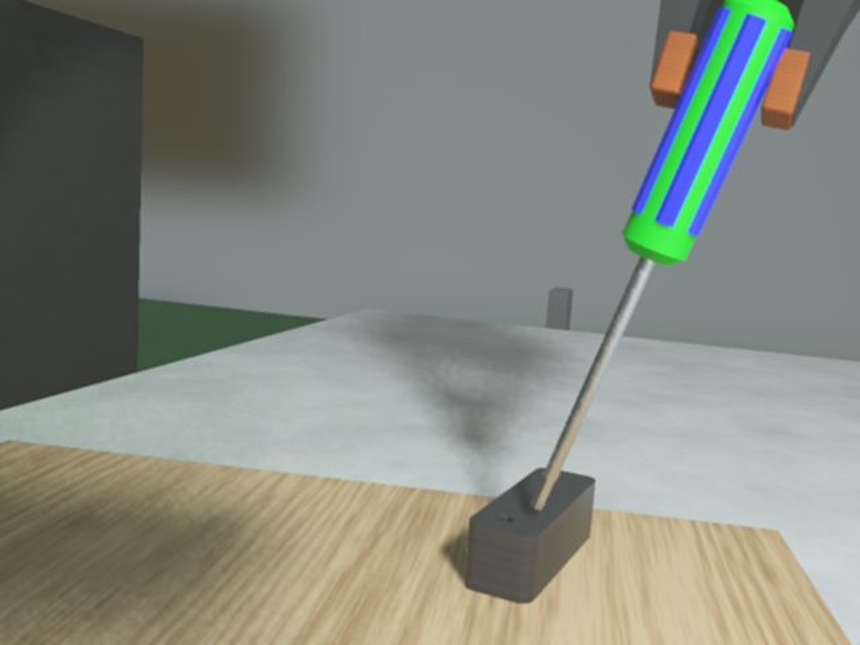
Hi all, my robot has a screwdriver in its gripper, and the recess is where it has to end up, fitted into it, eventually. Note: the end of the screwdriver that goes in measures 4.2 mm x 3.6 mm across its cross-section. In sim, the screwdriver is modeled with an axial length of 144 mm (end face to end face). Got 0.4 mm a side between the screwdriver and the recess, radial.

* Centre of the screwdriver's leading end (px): (536, 507)
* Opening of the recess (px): (505, 518)
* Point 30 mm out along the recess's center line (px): (513, 416)
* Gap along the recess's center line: 3.4 mm
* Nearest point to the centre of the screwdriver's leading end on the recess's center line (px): (506, 507)
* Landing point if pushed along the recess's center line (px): (535, 518)
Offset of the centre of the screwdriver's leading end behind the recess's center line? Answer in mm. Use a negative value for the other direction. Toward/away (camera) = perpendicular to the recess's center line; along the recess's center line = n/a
3.0
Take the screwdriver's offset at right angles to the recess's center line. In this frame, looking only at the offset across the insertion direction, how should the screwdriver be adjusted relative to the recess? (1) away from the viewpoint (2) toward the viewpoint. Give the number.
2
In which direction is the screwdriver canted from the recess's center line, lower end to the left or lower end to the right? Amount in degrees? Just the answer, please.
17.4° left
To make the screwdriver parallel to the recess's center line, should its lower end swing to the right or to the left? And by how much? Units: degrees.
17.4° right
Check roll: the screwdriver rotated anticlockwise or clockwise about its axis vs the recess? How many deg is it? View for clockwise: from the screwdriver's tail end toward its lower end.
Hard to tell from this view: somewhere between 28.0° clockwise and 15.0° anticlockwise. I'd look again from closer, or from another side.
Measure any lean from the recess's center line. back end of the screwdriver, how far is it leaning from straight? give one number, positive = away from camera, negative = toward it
-6.2°
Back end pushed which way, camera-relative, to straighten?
Away from the camera.
